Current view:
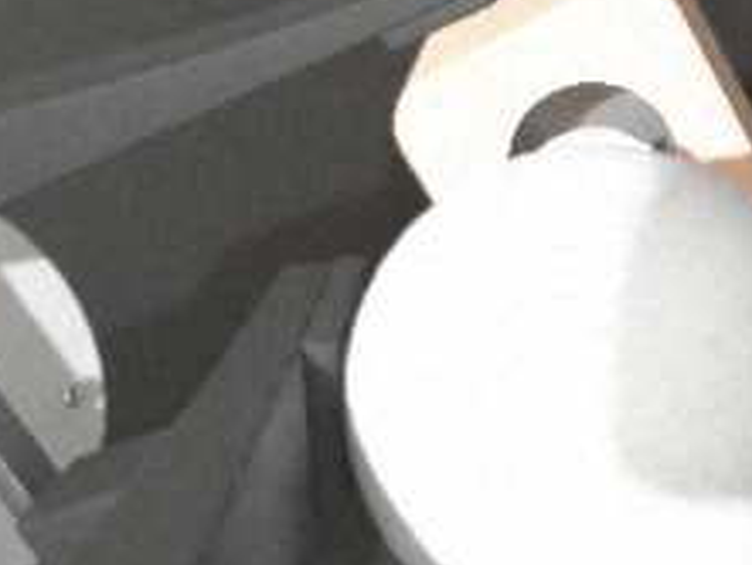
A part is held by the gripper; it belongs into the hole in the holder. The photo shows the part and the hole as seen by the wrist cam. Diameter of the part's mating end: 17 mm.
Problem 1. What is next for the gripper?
It's lined up and straight, so push it straight in.
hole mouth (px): x=592, y=164
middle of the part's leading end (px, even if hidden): x=596, y=203
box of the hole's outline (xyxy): [507, 81, 678, 243]
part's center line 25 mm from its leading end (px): x=596, y=313
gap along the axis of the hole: 10.4 mm
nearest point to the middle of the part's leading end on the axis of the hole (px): x=592, y=199
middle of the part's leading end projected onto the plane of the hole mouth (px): x=596, y=168
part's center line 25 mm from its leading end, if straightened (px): x=596, y=313
